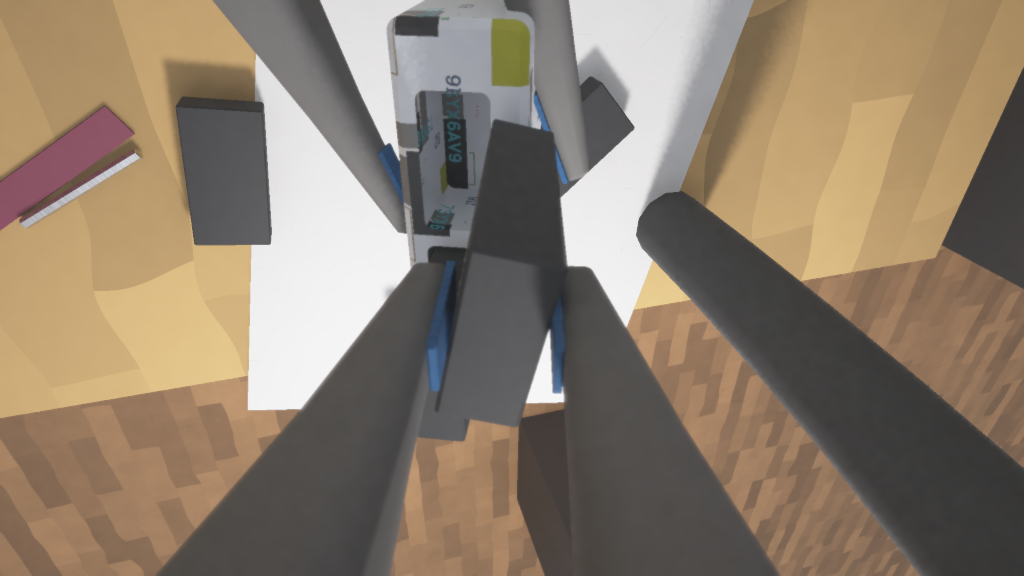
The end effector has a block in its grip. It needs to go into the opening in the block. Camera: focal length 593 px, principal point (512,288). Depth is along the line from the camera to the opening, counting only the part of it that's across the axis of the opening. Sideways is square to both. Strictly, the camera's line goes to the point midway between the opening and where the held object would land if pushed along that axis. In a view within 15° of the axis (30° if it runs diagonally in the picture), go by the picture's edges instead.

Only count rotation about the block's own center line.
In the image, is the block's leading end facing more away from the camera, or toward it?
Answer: away
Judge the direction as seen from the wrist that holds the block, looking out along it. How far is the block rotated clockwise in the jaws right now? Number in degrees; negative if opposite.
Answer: 12
